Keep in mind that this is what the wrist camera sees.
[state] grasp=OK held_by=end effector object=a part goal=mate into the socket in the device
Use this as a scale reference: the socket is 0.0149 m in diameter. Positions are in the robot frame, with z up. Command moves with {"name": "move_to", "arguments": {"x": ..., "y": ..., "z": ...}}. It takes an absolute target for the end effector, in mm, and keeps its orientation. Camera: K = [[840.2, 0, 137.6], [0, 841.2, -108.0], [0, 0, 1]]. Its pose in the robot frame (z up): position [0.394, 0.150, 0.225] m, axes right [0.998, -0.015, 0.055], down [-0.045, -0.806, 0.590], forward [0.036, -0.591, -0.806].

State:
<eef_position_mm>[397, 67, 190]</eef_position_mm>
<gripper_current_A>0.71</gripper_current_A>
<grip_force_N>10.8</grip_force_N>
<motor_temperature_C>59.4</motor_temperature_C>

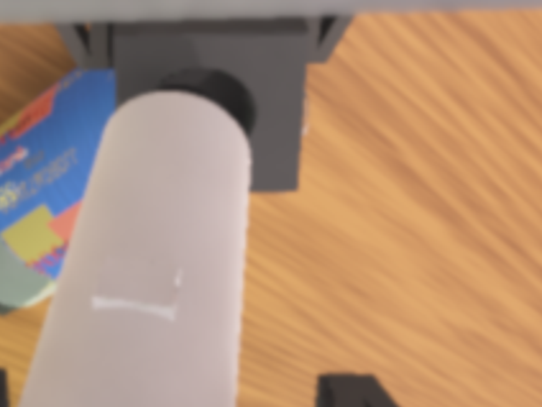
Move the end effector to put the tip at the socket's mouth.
{"name": "move_to", "arguments": {"x": 400, "y": 64, "z": 187}}
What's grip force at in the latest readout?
10.8 N
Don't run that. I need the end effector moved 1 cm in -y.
{"name": "move_to", "arguments": {"x": 397, "y": 57, "z": 190}}
